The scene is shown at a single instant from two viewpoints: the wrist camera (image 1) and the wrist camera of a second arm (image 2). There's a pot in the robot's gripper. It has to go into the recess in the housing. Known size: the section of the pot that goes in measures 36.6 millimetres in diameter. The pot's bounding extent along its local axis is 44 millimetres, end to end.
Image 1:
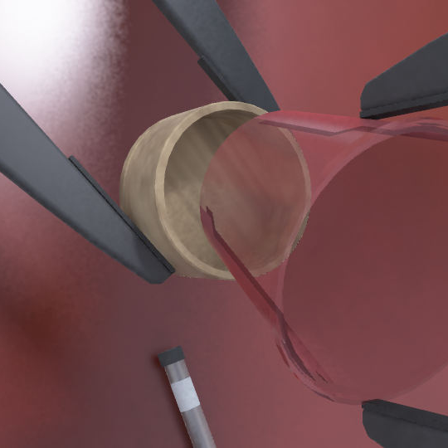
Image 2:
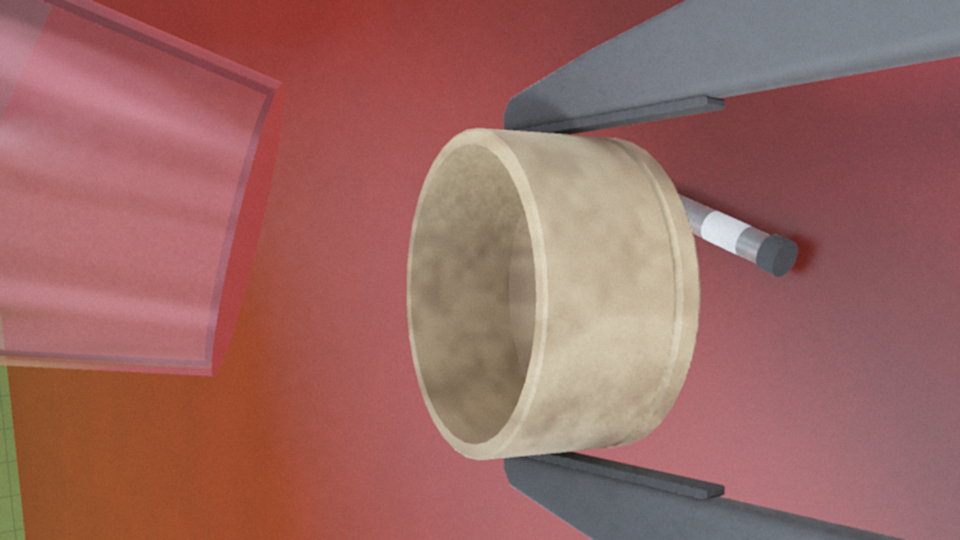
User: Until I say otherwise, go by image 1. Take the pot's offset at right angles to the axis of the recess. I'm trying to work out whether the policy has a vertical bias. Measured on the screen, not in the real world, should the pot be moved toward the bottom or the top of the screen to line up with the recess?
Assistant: Top
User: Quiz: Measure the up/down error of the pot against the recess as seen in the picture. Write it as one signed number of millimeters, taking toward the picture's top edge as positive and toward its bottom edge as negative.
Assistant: -2 mm
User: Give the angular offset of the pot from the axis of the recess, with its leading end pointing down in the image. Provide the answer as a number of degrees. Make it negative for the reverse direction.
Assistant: -20.1
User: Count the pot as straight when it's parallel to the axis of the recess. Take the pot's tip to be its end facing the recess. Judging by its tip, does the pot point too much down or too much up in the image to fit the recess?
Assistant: up
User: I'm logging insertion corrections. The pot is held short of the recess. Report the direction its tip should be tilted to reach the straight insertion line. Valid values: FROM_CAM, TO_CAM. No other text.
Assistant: TO_CAM
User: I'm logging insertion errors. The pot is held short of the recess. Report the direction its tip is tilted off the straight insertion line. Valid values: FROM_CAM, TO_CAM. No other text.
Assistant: FROM_CAM
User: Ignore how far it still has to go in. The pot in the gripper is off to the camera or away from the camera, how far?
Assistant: To the camera, 9 mm.
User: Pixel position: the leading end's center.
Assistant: [276, 193]
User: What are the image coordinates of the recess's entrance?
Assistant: [239, 190]
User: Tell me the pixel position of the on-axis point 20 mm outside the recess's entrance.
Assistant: [282, 186]
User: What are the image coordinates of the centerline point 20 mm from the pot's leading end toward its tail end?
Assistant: [328, 223]
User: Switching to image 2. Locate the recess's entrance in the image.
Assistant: [464, 293]
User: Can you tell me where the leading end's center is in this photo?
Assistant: [250, 229]
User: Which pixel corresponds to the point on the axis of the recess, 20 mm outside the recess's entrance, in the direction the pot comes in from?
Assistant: [325, 295]
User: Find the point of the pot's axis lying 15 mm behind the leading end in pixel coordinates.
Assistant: [125, 200]
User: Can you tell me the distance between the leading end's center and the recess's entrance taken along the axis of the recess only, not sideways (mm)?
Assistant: 30 mm
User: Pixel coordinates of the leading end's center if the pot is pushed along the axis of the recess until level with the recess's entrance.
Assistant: [474, 233]
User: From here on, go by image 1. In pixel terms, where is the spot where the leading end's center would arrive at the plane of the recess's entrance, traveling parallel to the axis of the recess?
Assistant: [209, 199]
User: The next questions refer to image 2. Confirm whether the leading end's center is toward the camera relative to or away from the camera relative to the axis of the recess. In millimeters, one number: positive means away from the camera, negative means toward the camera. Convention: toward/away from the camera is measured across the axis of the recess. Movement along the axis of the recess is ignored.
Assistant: -3
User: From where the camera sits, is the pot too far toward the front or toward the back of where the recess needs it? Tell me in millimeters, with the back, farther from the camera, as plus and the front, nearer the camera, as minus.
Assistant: -3 mm
